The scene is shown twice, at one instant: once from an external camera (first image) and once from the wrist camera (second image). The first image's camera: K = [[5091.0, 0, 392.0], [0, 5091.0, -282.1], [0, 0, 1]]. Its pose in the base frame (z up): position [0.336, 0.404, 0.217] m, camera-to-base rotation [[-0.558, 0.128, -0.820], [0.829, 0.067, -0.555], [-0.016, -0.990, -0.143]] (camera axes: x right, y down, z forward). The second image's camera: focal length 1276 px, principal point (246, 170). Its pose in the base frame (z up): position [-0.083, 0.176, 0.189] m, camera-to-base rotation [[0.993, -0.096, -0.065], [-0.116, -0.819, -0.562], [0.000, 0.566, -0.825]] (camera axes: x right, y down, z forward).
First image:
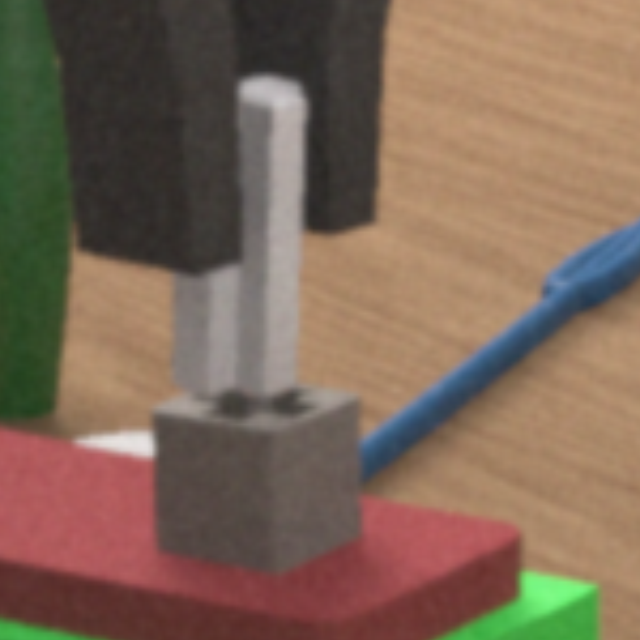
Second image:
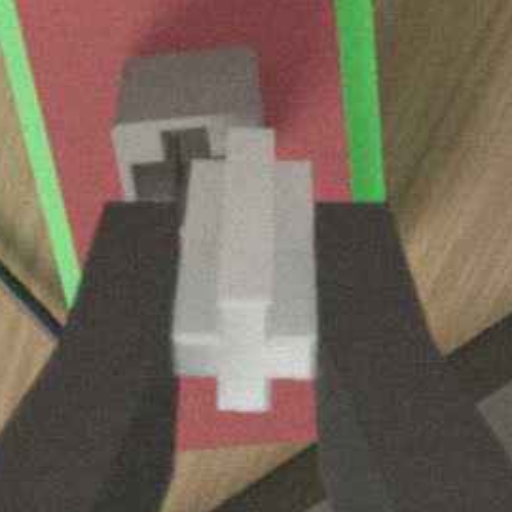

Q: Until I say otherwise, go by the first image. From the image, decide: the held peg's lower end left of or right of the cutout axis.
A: left

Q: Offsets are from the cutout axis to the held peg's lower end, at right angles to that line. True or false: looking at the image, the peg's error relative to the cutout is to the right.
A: False

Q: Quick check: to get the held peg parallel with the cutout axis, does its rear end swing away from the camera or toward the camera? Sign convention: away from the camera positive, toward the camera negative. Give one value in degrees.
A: +1

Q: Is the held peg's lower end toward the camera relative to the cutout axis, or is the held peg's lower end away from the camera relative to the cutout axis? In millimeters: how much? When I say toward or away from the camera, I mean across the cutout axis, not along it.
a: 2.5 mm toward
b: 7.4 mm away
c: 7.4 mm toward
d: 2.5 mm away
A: c

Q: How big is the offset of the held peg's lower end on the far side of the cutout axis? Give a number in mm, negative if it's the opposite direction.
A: -7.4

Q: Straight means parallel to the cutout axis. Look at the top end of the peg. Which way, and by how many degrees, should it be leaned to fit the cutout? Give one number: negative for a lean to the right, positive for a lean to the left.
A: +3°

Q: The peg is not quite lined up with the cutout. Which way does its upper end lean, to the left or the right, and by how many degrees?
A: To the right, 3°

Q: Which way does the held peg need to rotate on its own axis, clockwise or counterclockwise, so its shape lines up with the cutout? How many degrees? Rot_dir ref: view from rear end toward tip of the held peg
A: counterclockwise, 7°

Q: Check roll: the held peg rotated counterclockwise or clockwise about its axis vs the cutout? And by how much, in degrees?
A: clockwise, 7°
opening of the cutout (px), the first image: (256, 402)
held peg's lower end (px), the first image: (233, 383)
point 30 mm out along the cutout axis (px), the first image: (250, 131)
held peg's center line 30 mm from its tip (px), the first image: (240, 109)
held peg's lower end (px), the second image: (251, 176)
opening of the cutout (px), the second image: (192, 178)
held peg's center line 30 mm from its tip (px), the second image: (244, 345)
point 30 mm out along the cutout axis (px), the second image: (181, 349)
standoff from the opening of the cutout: 4.2 mm
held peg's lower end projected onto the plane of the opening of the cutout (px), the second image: (251, 155)
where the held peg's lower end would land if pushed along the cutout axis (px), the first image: (234, 421)

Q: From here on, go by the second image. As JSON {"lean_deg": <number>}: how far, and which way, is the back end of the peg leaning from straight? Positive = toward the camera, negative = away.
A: {"lean_deg": 2}

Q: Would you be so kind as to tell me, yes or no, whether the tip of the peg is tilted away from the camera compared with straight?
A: Yes

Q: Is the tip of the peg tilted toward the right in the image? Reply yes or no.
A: yes

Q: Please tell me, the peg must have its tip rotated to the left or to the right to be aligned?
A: To the left.
